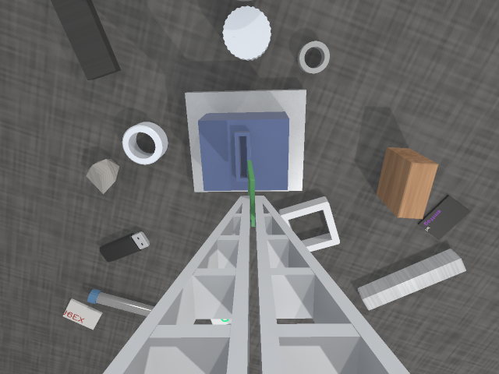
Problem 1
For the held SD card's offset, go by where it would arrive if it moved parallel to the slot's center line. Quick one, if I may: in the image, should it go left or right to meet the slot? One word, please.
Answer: left
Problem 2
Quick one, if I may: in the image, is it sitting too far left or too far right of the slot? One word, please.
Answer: right
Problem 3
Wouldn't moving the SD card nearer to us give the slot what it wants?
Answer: Yes
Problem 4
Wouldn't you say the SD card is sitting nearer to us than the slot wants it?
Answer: No
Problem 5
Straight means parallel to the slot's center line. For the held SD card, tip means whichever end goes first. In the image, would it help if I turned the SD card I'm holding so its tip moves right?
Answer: Yes
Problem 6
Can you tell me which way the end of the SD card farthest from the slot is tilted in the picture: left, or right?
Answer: Right
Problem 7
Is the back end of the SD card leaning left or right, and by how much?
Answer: Right, 4°
